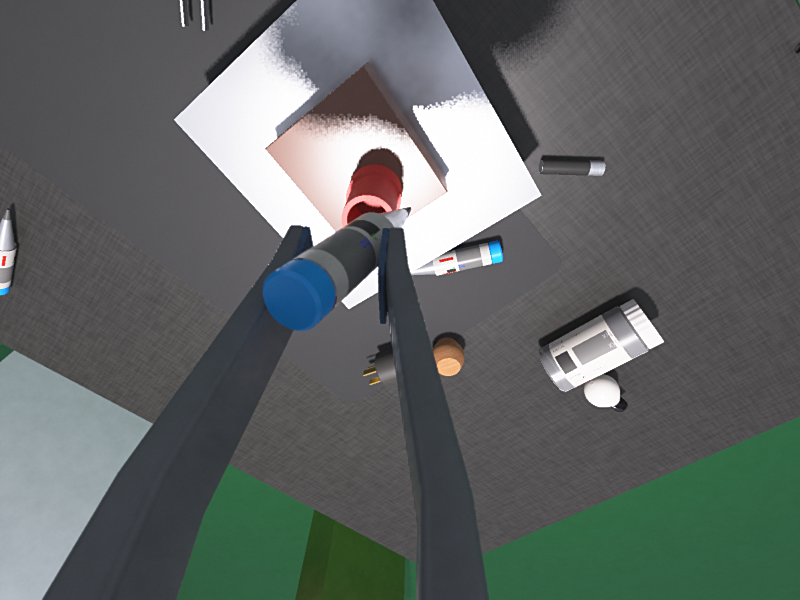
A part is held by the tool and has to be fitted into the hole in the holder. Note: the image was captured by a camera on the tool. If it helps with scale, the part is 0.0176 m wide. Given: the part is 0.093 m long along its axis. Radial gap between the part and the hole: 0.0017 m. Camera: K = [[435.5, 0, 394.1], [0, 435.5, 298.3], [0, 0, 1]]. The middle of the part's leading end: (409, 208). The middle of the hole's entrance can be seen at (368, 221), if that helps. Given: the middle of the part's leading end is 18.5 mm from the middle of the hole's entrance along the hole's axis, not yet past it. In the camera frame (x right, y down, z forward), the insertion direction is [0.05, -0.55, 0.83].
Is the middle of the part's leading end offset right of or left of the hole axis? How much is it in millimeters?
Right, 18 mm

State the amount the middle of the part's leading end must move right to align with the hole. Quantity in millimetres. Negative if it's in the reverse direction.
-18

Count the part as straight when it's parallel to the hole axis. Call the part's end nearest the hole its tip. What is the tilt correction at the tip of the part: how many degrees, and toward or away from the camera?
3° toward the camera

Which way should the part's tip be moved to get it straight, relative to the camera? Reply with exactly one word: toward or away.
toward

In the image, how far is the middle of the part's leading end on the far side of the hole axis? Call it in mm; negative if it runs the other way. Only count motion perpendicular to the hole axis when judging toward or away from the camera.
-17

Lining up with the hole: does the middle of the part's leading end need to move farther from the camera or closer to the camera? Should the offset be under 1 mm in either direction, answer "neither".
Farther

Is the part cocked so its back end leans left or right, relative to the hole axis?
Left

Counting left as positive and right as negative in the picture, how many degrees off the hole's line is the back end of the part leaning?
19°
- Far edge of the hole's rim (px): (365, 240)
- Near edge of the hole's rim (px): (370, 201)
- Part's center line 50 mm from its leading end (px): (360, 247)
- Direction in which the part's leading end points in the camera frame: [0.36, -0.43, 0.83]
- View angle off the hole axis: 24°
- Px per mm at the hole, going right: 2.1
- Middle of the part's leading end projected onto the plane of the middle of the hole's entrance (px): (410, 193)
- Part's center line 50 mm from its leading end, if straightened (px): (406, 265)
